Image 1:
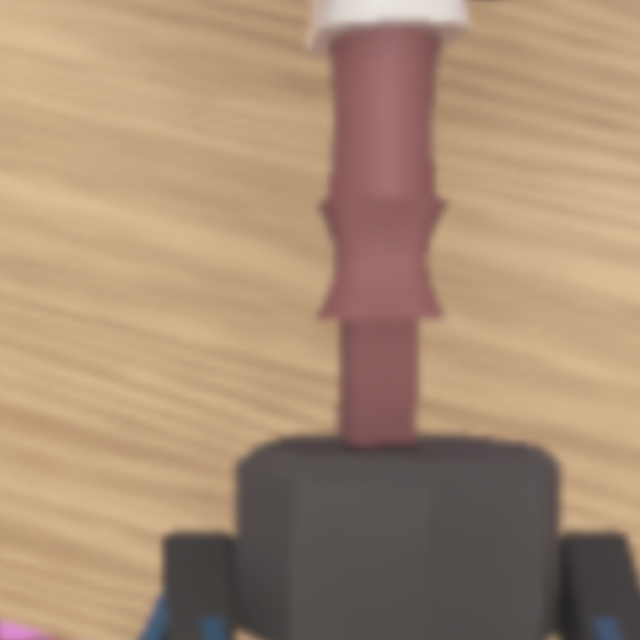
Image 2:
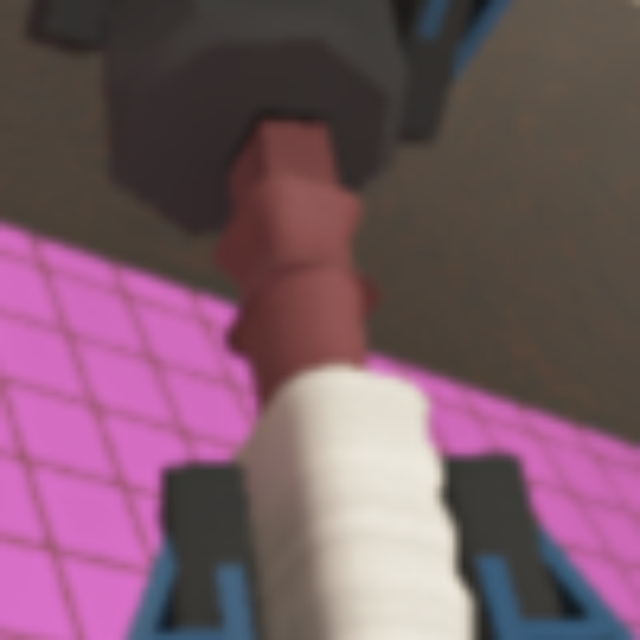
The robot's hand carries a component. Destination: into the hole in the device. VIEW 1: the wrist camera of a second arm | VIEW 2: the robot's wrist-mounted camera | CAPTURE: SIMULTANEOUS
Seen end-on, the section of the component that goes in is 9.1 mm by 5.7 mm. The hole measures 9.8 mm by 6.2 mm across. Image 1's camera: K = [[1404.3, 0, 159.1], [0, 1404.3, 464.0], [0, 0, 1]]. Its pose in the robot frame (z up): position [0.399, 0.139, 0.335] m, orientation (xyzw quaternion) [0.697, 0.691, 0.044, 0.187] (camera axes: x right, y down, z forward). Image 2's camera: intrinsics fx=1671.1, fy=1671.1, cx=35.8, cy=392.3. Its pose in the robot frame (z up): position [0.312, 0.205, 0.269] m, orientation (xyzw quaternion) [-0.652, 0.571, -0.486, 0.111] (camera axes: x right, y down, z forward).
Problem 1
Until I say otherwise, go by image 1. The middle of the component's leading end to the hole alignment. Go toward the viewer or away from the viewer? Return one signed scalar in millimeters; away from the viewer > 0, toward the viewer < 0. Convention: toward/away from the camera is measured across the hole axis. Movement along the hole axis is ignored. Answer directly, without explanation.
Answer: 0

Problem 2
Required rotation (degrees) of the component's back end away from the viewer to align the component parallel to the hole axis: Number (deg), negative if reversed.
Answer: 0.0
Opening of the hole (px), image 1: (376, 444)
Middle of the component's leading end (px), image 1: (376, 440)
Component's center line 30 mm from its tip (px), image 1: (383, 80)
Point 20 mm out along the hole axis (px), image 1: (381, 207)
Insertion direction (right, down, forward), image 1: [0.00, 0.99, 0.12]
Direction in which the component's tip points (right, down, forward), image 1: [0.00, 0.99, 0.12]
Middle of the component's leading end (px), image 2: (273, 152)
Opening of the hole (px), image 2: (273, 149)
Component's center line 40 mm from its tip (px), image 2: (332, 518)
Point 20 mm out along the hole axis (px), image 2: (299, 314)
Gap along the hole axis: 0 mm
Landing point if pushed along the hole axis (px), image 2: (272, 150)
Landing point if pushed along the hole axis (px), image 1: (376, 444)
